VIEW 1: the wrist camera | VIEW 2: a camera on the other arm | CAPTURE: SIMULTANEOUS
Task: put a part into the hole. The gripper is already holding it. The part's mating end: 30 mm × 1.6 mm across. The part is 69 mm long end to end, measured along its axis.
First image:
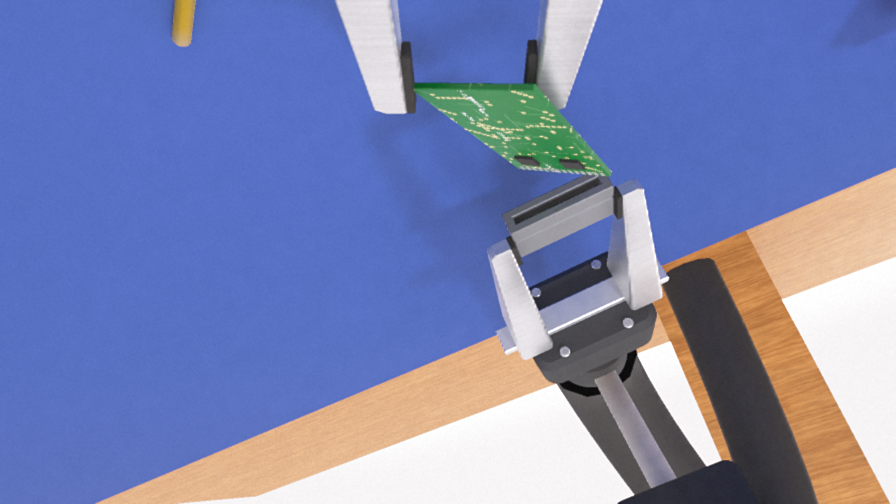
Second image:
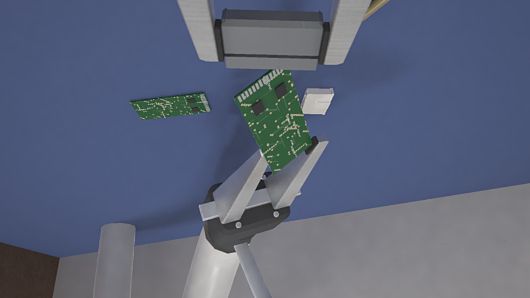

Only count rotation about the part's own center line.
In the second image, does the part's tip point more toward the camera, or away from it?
toward

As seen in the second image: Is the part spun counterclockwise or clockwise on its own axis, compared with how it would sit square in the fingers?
counterclockwise

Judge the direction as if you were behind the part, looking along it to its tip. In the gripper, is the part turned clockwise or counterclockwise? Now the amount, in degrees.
clockwise, 12°

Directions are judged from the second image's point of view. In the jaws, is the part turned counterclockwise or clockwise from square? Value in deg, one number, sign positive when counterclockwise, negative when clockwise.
12
